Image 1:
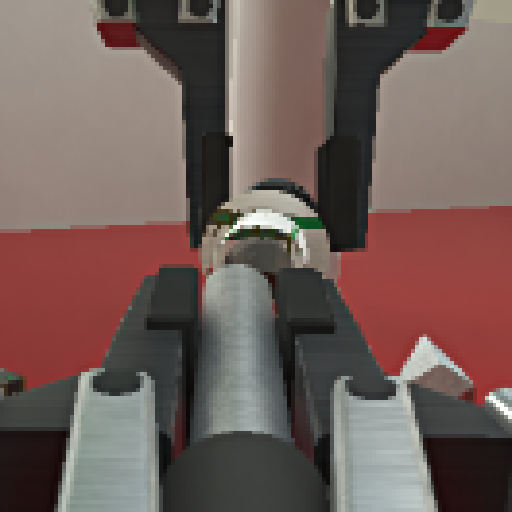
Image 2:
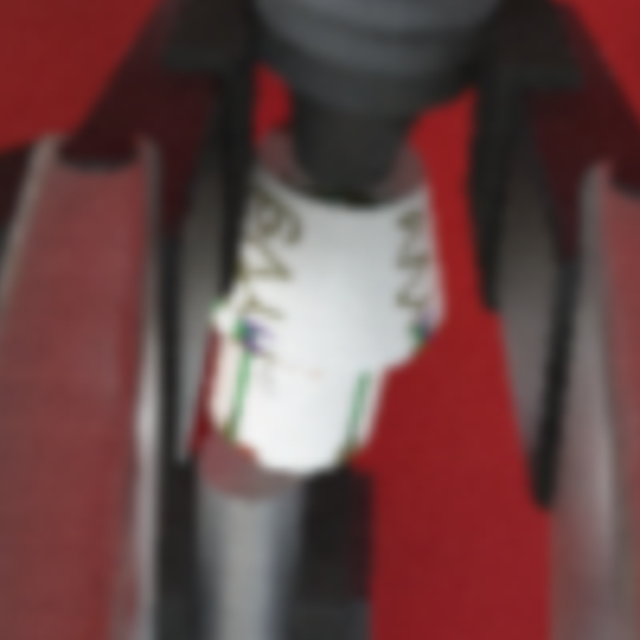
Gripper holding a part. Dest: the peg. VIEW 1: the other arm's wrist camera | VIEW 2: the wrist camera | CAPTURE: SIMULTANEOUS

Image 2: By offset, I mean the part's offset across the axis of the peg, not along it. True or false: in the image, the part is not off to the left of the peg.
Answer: True
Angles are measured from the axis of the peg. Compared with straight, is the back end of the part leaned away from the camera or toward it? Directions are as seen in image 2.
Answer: Away from the camera
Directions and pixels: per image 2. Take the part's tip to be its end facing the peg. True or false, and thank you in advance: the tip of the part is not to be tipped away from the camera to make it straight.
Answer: False
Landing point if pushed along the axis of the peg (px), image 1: (260, 288)
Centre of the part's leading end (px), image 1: (258, 271)
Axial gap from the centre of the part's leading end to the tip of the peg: 8.8 mm
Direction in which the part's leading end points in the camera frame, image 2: [-0.16, 0.83, 0.54]
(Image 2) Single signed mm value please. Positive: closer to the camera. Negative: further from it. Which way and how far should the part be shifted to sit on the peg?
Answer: -1.6
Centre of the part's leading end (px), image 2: (290, 412)
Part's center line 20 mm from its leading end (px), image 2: (325, 245)
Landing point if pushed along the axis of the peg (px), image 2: (287, 473)
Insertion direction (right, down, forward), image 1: [-0.01, 0.33, -0.94]
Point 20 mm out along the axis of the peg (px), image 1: (235, 260)
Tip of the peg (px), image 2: (253, 458)
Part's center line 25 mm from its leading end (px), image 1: (267, 245)
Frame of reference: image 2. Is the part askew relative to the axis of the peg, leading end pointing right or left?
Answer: Left
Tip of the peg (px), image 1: (236, 297)
